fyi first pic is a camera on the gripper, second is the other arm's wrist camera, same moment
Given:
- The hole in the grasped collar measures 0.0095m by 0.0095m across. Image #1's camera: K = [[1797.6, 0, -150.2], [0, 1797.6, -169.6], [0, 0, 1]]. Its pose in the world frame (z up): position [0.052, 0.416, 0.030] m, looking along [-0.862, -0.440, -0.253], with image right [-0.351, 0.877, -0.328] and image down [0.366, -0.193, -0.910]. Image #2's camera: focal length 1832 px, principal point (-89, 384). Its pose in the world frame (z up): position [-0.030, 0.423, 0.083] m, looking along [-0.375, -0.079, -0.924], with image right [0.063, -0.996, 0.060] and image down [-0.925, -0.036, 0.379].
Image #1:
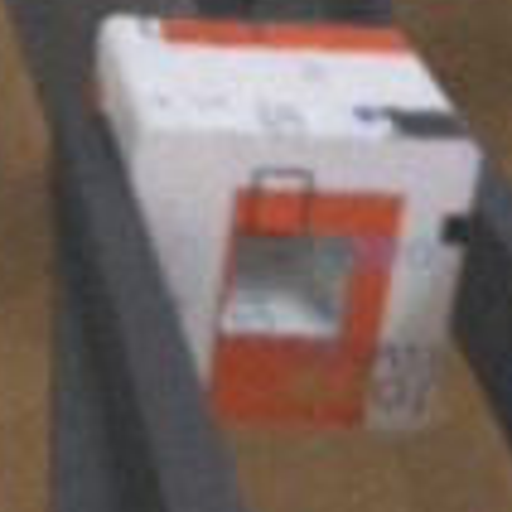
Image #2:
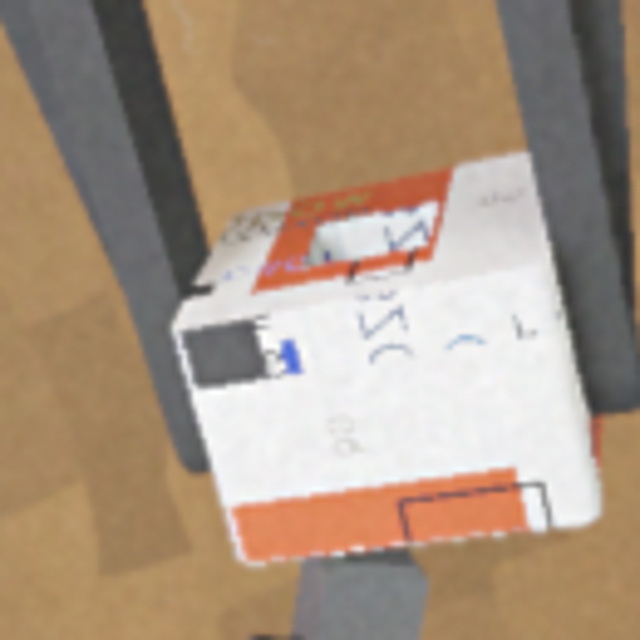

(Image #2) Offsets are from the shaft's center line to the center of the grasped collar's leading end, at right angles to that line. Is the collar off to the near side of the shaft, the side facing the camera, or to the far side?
far
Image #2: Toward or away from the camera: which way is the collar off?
Away from the camera
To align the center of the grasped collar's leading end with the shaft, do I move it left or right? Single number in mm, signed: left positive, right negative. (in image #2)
3.6
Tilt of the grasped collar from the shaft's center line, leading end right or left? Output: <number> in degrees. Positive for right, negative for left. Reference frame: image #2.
20.5
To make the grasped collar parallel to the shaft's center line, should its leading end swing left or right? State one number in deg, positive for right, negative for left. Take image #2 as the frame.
-20.5
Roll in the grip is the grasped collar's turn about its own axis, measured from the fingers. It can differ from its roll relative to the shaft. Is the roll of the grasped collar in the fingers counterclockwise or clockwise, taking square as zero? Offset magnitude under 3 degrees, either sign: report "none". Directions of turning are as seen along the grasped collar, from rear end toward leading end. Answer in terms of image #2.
none
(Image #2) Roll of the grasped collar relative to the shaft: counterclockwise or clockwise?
clockwise
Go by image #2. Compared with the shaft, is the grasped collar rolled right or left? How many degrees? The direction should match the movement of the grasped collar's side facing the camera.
20.3 degrees left
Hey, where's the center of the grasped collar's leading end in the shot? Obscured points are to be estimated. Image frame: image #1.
(233, 156)
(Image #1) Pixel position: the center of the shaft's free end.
(286, 108)
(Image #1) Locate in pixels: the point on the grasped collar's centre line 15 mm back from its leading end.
(272, 247)
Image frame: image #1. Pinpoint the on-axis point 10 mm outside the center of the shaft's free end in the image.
(271, 169)
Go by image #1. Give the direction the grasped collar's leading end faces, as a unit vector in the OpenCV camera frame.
[-0.02, -0.33, 0.94]
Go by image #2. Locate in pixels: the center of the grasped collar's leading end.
(427, 465)
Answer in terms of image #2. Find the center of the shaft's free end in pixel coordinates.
(367, 547)
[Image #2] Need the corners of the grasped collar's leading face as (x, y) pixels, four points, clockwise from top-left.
(289, 420), (603, 371), (601, 523), (238, 567)
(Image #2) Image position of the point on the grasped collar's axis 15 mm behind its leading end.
(385, 295)
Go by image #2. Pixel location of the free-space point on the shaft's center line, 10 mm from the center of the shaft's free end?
(385, 433)
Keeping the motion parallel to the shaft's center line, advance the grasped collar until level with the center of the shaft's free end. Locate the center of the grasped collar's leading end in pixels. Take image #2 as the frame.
(413, 549)
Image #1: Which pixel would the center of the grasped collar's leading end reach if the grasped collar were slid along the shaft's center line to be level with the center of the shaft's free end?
(245, 111)
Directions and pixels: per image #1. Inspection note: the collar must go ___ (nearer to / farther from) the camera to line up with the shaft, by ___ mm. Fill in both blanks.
Nearer to, 1.6 mm
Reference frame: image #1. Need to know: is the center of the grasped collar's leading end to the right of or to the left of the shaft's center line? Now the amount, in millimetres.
3.5 mm left
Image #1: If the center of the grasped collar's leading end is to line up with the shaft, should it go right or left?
right
